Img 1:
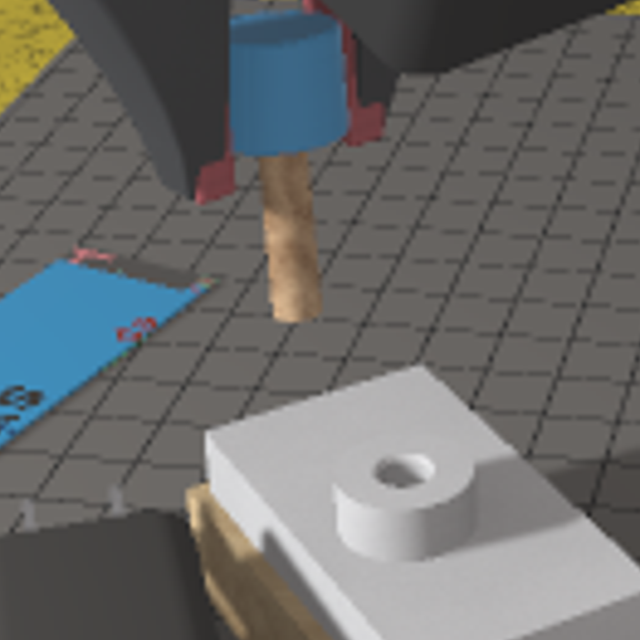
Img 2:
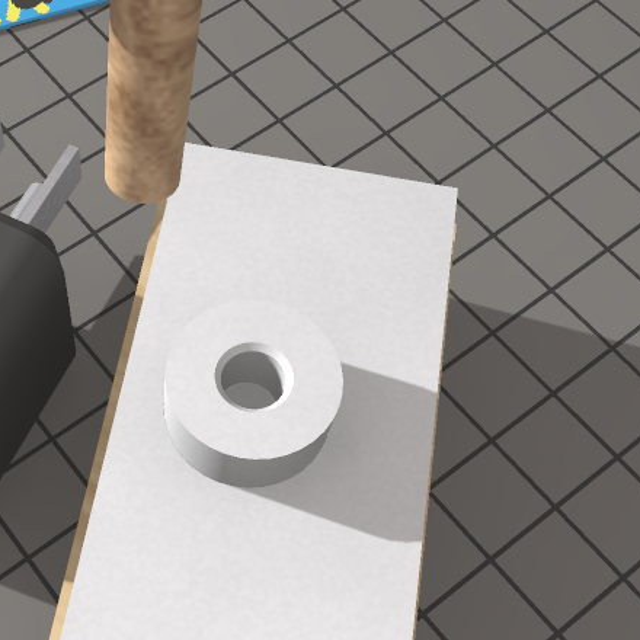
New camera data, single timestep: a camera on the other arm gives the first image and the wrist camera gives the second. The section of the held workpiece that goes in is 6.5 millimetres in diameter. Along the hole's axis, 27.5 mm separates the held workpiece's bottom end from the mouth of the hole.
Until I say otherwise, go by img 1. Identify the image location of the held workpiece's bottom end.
(298, 312)
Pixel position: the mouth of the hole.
(404, 470)
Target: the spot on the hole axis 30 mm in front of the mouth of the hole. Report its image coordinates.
(392, 278)
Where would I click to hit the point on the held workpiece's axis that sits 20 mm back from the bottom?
(284, 167)
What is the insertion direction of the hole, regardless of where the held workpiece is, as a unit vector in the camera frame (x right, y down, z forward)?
[0.04, 0.90, 0.43]
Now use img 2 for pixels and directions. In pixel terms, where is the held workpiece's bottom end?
(142, 175)
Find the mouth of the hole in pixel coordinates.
(254, 376)
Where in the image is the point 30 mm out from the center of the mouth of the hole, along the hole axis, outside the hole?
(290, 207)
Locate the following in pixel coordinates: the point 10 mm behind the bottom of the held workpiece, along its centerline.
(150, 78)
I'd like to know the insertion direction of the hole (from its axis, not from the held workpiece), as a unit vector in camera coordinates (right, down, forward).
[-0.01, 0.39, 0.92]
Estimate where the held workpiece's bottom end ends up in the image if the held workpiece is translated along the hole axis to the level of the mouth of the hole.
(144, 335)
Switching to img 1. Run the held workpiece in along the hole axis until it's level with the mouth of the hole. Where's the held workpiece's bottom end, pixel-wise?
(312, 488)
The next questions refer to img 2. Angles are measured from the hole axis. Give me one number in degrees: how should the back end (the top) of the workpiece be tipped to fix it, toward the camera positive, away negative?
+8°
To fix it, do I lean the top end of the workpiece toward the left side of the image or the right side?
Left side
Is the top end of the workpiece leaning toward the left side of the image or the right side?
Right side
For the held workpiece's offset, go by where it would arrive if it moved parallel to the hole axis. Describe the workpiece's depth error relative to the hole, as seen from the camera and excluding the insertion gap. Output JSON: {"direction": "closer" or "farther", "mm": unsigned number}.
{"direction": "farther", "mm": 3.9}
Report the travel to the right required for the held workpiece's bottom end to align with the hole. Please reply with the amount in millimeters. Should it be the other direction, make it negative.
12.4
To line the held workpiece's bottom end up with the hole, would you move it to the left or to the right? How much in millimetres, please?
right, 12.4 mm
